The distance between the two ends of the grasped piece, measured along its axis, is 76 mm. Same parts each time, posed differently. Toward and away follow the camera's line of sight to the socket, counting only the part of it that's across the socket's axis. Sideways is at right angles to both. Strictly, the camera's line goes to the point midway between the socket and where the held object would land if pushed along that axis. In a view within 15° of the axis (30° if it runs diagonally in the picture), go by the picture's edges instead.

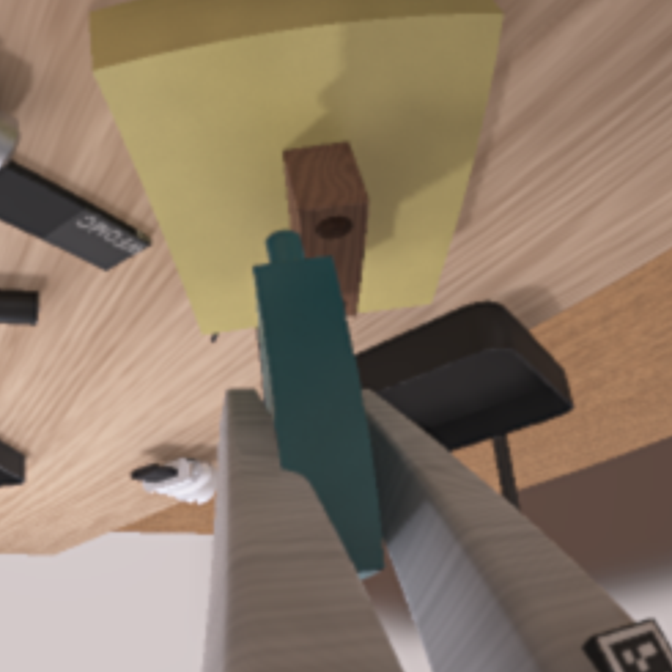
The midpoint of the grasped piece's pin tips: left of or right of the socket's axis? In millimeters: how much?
13.8 mm left
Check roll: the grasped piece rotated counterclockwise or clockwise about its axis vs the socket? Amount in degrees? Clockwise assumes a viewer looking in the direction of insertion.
2° clockwise
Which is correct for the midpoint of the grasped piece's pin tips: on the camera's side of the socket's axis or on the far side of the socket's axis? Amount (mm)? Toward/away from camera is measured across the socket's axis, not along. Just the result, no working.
7.3 mm to the camera's side
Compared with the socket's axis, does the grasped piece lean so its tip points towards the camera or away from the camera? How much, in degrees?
0°
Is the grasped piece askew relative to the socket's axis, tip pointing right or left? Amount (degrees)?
0°
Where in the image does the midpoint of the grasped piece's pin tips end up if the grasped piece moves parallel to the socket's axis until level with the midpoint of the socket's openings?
(280, 267)

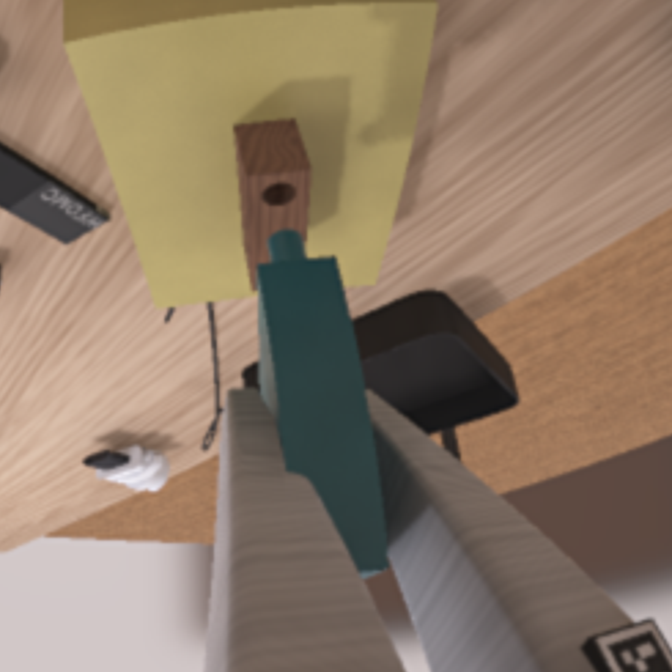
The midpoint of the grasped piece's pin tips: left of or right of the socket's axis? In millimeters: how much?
1.3 mm left
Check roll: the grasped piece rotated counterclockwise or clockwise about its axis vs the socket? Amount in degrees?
1° counterclockwise
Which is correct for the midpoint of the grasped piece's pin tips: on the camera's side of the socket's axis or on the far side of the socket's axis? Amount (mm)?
11.5 mm to the camera's side
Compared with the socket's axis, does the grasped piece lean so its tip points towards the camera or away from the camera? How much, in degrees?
1° towards
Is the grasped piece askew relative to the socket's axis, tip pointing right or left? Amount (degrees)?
0°
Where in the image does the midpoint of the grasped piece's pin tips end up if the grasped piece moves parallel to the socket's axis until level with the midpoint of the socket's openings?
(268, 216)
